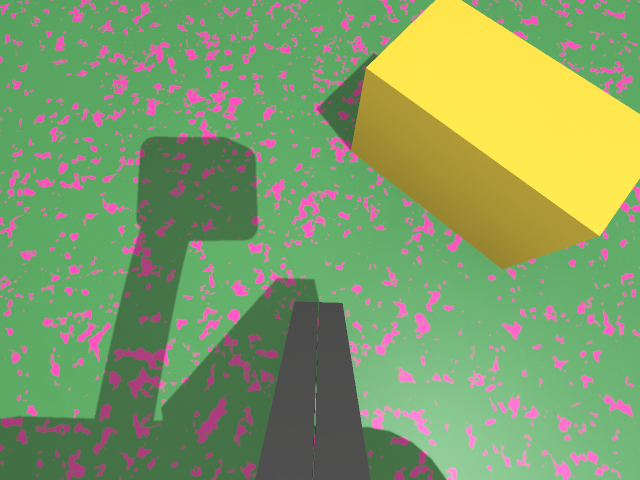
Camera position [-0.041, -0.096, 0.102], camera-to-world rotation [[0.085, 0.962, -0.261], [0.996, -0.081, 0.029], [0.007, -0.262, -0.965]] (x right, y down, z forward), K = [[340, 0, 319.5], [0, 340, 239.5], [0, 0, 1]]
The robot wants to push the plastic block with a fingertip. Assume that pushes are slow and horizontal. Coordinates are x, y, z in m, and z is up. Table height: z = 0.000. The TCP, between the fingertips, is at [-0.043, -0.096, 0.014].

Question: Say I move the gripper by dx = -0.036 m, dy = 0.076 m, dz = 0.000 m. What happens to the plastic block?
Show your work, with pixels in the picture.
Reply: The push goes from [317, 322] to [574, 168].
In the picture, it goes mostly right.
The center of mass is at [476, 144]. Projected to the push's height, it's at [470, 151].
The push's line passes below the center of mass.
Pushing right, below the center of mass, turns it counterclockwise.
Answer: It slides, and turns counterclockwise by about 45° (seen from above).
